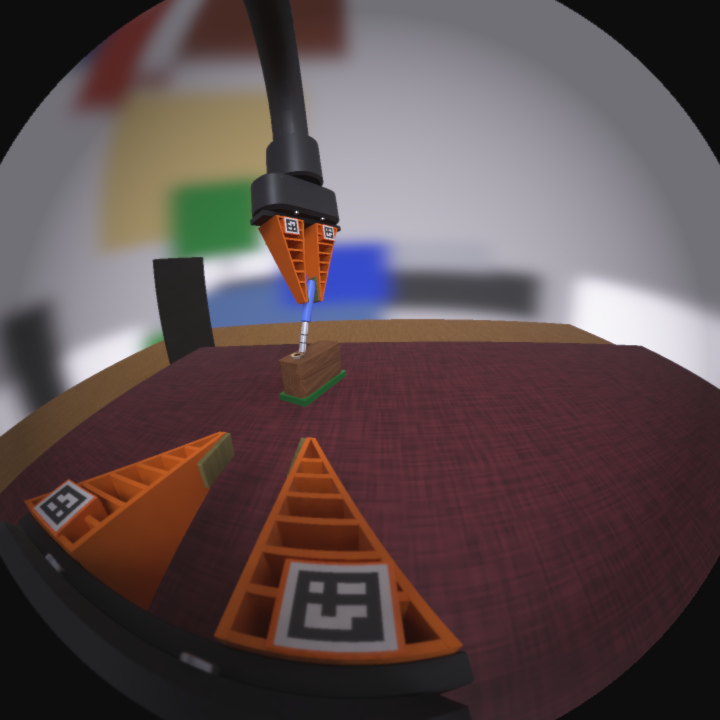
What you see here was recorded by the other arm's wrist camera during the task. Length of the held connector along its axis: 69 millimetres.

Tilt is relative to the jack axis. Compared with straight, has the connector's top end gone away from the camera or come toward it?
Away
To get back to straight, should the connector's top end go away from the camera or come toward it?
Toward
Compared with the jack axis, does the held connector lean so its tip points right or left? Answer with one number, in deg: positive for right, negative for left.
-13
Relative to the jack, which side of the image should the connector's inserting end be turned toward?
Right
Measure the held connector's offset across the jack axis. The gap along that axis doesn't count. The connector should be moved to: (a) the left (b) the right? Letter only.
a
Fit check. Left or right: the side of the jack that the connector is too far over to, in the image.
Right
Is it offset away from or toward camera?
Toward
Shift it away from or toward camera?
Away
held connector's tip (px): (302, 353)
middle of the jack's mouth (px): (297, 354)
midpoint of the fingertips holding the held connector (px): (310, 302)
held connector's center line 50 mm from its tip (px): (308, 300)
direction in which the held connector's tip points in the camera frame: [-0.11, 0.99, 0.02]
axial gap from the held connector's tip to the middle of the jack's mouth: 0.005 m
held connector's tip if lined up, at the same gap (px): (296, 350)
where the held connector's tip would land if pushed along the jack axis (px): (302, 357)
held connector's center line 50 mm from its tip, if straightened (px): (296, 299)
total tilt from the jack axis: 21°
